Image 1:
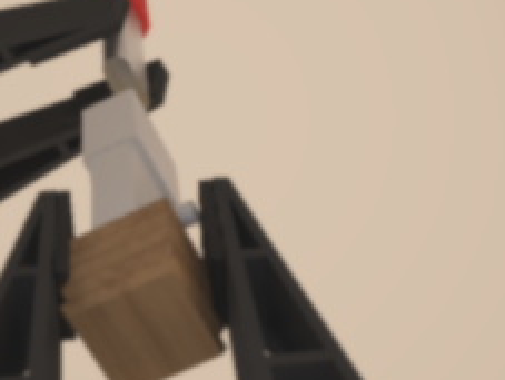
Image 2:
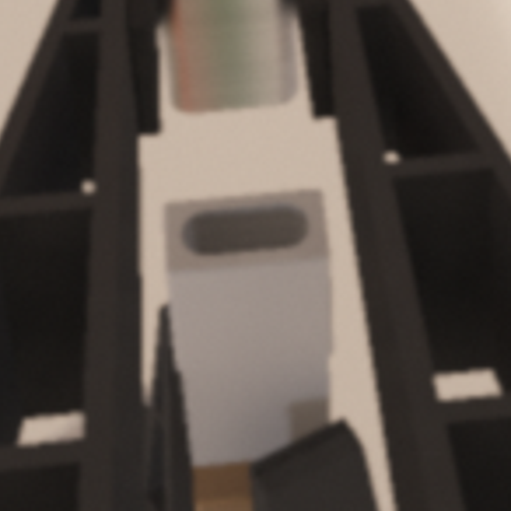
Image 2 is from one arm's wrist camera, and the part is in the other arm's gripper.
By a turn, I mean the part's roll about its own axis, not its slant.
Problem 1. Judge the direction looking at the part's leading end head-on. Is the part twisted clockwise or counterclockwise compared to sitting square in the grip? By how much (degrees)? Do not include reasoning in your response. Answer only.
clockwise, 22.8°

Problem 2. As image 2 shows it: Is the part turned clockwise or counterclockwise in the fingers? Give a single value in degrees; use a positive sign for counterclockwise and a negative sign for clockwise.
-22.8

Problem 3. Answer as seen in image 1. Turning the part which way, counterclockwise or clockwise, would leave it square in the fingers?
clockwise
